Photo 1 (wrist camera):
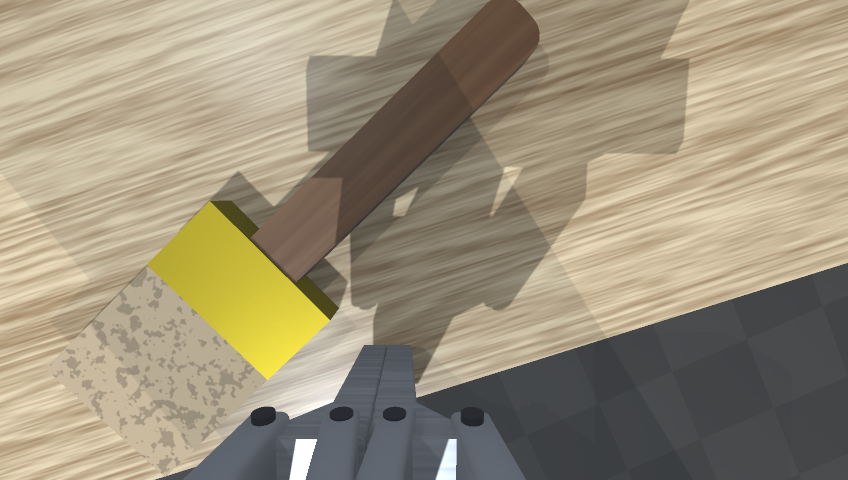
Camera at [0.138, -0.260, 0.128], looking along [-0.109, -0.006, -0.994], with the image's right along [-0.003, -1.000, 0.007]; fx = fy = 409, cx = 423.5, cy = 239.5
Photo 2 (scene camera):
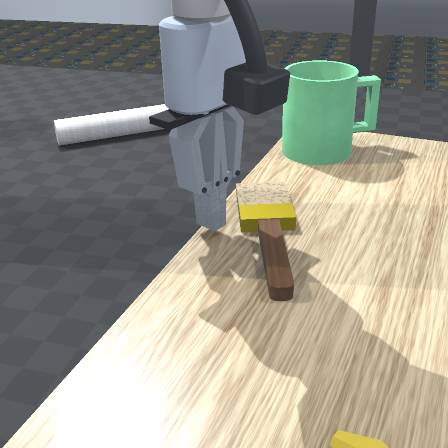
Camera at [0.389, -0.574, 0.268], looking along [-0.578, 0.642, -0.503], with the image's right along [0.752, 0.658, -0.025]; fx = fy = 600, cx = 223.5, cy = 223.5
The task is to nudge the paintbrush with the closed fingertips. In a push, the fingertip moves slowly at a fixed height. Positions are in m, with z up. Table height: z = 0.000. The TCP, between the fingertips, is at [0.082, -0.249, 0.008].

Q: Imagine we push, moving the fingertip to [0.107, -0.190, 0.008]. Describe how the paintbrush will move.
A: It slides, and turns clockwise by about 25° (seen from above).
